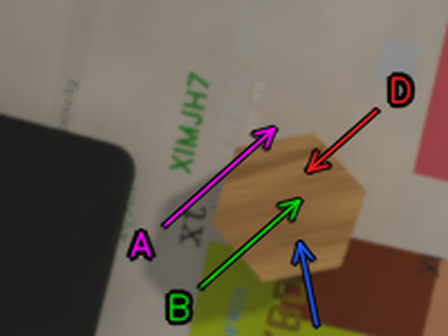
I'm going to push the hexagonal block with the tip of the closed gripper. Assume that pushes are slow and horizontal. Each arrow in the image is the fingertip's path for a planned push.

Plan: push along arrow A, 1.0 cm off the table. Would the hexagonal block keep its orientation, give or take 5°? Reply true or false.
false
